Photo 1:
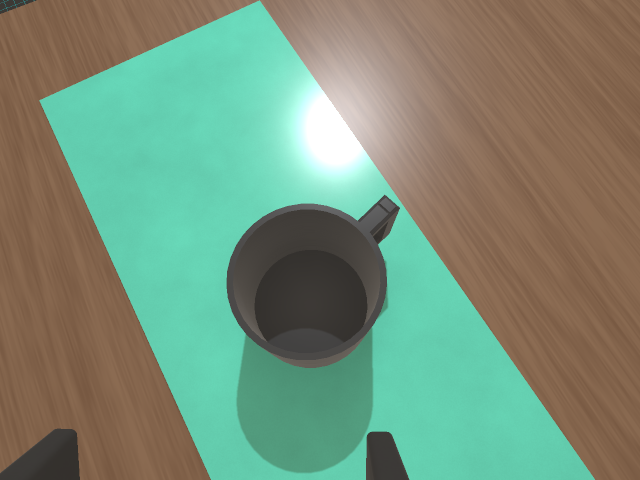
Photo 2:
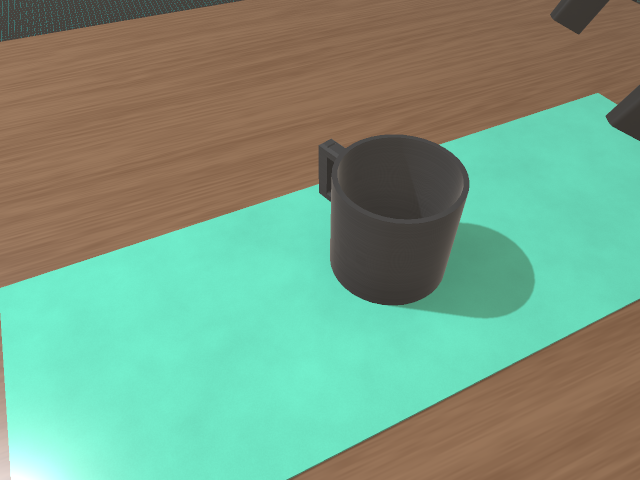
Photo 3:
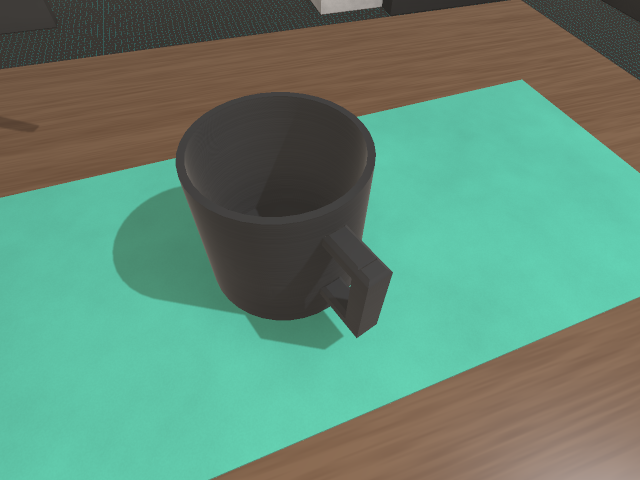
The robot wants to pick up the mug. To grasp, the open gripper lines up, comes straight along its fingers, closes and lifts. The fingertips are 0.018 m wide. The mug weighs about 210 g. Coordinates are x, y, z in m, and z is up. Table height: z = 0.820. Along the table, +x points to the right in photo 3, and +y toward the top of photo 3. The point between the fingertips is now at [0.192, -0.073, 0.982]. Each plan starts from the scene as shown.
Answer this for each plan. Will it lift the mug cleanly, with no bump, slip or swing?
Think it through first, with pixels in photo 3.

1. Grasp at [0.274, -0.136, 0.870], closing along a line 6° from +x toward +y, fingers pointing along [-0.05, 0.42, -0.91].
Open fingertips: [202, 256] and [396, 241]
Their height above the table: 0.050 m
Way in: clear.
The fingers overlap it by 0.030 m from their tips.
Width at the pads: 0.067 m
Once gripped, the pads press on it head-on.
Weight: about 210 g
Center of mass: [289, 225]
The pads can hold that.
Answer: Yes

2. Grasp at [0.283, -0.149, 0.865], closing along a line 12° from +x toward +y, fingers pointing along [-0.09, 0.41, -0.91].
Open fingertips: [223, 297] and [417, 263]
Their height above the table: 0.045 m
Way in: clear.
The fingers overlap it by 0.026 m from their tips.
Width at the pads: 0.045 m
Once gripped, the pads press on it head-on.
Weight: about 210 g
Center of mass: [289, 225]
The pads can hold that.
Answer: Yes

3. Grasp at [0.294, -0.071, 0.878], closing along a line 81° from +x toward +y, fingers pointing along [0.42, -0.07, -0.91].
Open fingertips: [332, 195] and [353, 91]
Their height above the table: 0.058 m
Way in: clear.
The fingers overlap it by 0.026 m from their tips.
Width at the pads: 0.014 m
Once gripped, the pads press on it about 10° from head-on.
Weight: about 210 g
Center of mass: [289, 225]
The pads can hold that.
Answer: Yes
